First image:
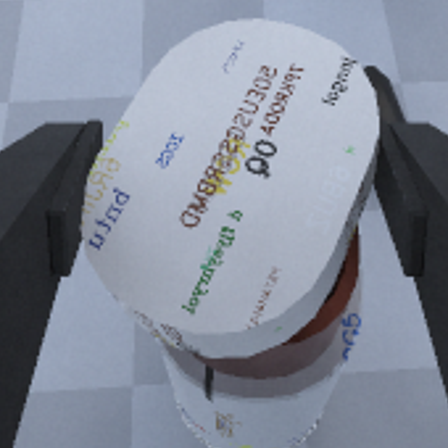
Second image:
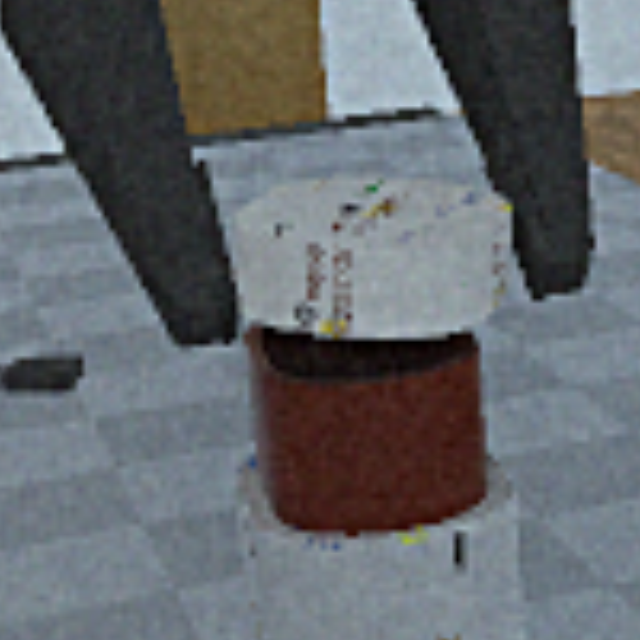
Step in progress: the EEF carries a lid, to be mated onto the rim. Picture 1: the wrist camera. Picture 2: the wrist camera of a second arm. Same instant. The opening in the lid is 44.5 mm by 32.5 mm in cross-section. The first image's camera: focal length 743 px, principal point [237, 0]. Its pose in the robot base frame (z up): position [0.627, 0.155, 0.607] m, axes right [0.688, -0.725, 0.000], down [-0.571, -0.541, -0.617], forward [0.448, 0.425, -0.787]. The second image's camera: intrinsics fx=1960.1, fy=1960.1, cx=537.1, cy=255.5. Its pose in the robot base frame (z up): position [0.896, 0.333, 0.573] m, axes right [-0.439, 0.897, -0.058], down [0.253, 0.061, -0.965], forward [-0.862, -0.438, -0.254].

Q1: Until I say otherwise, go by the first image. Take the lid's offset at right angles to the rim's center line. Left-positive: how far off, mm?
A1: 2.9 mm

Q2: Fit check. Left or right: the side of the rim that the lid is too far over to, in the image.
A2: Left
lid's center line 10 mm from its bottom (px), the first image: [234, 161]
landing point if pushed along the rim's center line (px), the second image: [378, 334]
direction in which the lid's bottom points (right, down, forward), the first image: [0.11, 0.62, 0.77]
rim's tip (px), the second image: [359, 338]

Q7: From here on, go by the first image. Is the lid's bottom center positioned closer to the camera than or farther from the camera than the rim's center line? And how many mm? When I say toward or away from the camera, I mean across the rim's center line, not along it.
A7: 0.8 mm closer

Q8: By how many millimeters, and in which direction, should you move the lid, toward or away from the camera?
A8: 0.8 mm away from the camera
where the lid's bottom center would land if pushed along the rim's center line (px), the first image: [241, 206]

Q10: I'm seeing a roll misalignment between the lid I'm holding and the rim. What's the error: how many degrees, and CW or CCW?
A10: 24° CW
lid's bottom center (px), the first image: [241, 190]
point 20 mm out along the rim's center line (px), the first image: [263, 145]
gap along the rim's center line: 6.2 mm

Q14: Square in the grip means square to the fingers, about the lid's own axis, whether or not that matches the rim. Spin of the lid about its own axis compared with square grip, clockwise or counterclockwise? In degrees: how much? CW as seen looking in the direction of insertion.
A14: 26° clockwise
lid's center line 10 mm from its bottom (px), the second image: [377, 225]

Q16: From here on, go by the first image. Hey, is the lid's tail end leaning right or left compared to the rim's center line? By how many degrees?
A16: 7° left

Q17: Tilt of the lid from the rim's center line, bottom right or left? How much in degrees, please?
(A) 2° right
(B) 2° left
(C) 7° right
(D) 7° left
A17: C
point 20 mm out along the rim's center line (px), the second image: [347, 204]
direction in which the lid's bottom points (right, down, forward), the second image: [-0.05, 0.97, 0.23]
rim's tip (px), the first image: [259, 202]
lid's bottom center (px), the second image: [374, 293]
